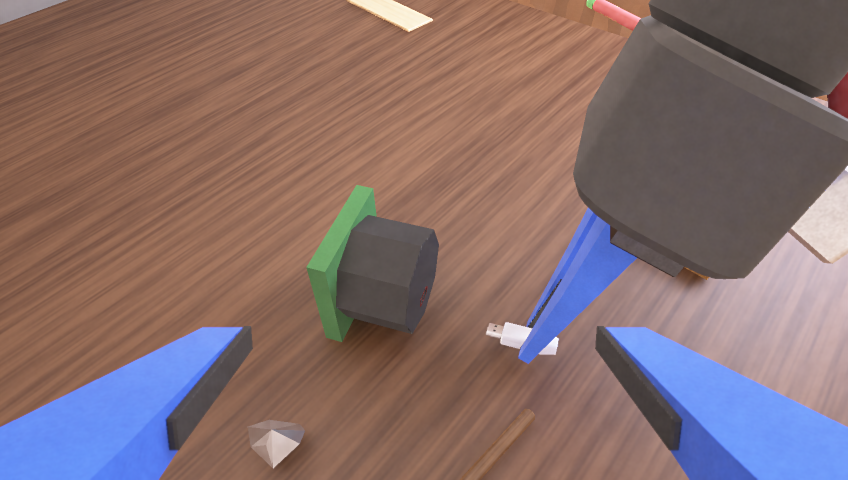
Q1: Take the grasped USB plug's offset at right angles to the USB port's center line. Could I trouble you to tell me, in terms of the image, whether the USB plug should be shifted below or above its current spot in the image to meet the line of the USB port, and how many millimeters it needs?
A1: Above, 7.2 mm
